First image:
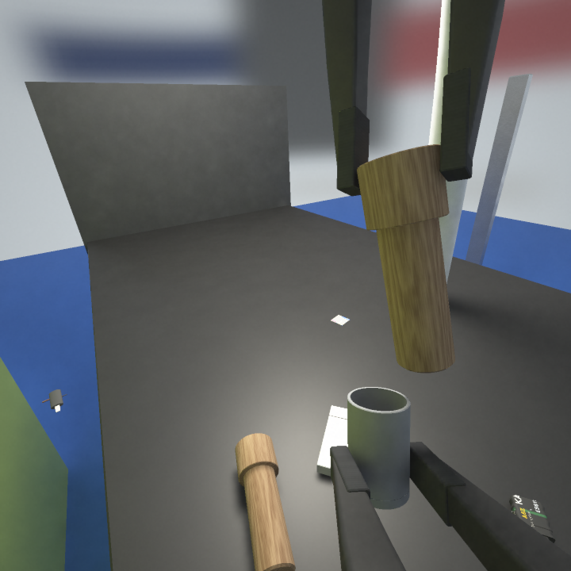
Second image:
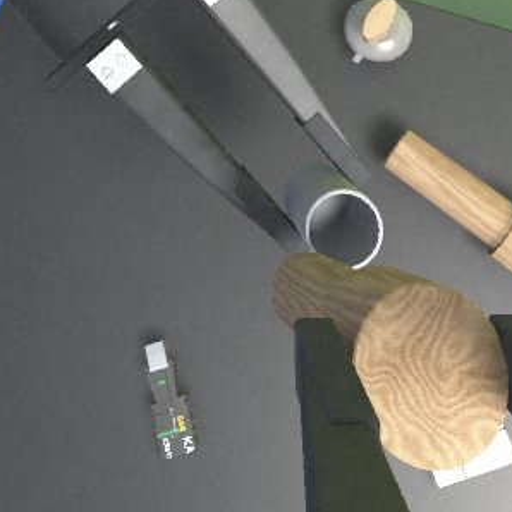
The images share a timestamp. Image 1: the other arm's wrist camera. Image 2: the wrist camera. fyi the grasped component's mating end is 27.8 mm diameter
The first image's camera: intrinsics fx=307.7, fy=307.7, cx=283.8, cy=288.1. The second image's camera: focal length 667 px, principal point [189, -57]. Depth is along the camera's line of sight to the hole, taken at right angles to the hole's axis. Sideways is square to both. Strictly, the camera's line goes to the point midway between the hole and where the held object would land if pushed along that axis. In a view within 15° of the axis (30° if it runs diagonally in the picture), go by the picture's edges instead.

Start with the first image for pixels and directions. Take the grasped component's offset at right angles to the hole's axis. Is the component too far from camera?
Yes
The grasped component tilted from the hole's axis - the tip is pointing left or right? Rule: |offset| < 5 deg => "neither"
right
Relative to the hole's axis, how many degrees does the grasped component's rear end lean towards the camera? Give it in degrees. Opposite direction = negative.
+10.4
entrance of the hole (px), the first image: [377, 398]
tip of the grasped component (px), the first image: [425, 361]
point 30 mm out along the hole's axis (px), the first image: [377, 342]
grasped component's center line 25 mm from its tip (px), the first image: [418, 315]
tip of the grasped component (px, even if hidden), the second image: [307, 292]
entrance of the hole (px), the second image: [344, 230]
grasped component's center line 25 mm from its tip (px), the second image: [328, 305]
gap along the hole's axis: 0.0193 m
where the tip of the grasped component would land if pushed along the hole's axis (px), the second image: [297, 272]
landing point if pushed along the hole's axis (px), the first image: [424, 397]
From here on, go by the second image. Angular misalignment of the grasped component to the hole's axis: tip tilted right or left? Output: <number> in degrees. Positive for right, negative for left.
-4.4
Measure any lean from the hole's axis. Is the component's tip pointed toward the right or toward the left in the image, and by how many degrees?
Toward the left, 4.4°
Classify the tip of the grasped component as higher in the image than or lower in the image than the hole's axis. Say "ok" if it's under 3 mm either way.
lower
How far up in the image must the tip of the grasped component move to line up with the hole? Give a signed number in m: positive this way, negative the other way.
+0.0157
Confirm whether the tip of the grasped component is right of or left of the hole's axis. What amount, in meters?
0.0191 m left
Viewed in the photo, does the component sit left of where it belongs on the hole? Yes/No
Yes
